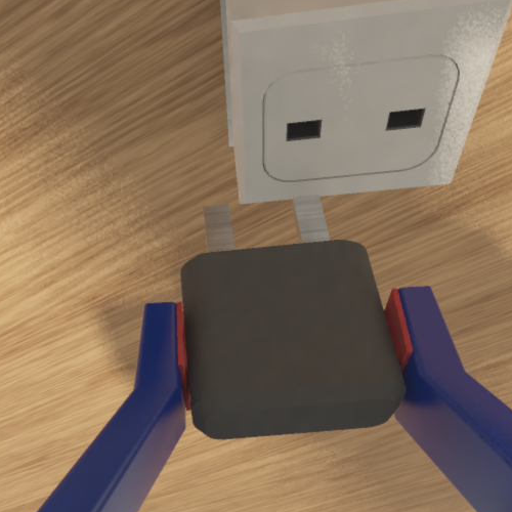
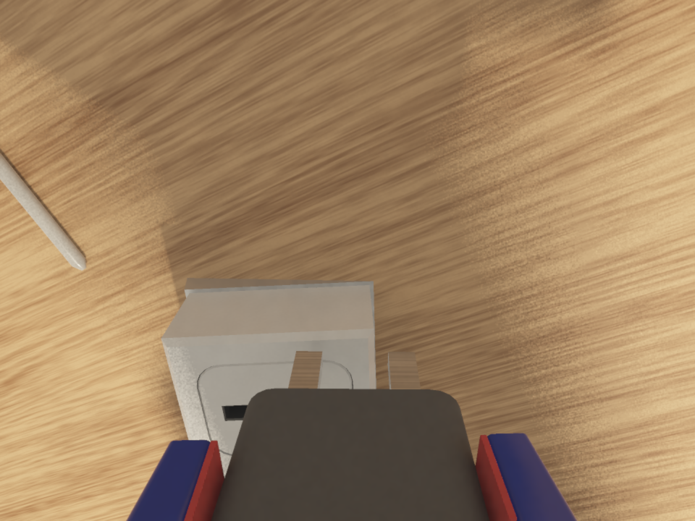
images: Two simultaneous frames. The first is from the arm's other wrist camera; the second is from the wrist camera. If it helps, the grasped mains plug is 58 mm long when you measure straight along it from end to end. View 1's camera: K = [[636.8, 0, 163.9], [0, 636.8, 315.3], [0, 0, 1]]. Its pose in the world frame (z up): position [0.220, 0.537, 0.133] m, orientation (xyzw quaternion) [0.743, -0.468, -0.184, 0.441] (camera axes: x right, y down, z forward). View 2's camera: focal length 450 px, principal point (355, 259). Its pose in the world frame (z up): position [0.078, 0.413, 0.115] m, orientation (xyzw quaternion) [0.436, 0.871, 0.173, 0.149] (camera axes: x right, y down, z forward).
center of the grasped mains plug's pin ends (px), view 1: (260, 204)
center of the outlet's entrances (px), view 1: (354, 125)
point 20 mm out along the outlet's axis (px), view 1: (370, 192)
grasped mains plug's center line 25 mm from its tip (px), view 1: (274, 286)
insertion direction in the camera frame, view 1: [-0.01, -0.85, 0.53]
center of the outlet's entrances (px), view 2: (278, 411)
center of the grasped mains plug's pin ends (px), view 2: (355, 356)
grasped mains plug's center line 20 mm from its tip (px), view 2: (353, 419)
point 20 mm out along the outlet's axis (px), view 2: (267, 475)
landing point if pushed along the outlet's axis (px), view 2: (355, 348)
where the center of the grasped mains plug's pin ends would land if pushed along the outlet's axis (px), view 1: (258, 194)
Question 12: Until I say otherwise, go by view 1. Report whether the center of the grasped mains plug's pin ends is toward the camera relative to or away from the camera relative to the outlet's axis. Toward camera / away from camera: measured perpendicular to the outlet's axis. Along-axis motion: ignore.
away
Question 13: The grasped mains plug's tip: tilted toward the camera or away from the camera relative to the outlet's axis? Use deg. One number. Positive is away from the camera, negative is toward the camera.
0
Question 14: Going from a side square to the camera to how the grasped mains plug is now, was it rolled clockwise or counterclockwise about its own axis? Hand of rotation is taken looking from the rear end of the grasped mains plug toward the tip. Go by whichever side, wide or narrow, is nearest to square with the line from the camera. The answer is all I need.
clockwise
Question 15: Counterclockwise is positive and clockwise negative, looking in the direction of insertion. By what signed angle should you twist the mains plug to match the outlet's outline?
+2°
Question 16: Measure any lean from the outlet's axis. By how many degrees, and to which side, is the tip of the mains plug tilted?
2° to the left
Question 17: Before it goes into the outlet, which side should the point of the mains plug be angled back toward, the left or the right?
It should be angled back toward the right.
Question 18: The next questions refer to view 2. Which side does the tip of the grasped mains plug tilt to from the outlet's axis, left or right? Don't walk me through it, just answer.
right
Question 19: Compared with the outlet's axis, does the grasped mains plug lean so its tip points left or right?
right
